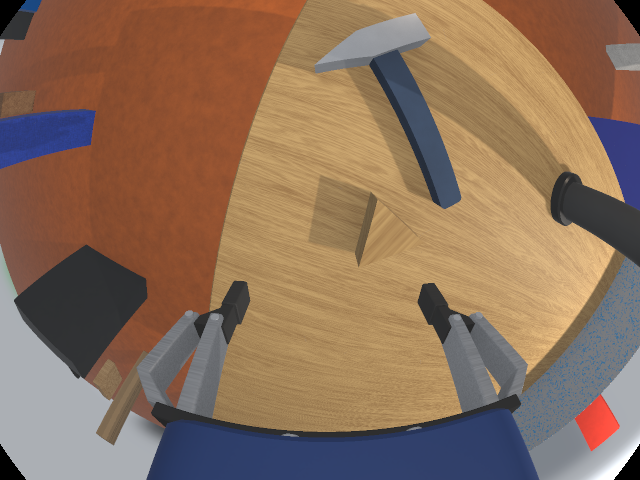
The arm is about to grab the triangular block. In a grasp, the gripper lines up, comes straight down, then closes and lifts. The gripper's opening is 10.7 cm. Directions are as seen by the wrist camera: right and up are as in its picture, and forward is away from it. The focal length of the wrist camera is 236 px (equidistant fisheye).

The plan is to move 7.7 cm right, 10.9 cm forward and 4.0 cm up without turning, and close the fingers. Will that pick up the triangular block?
Yes.
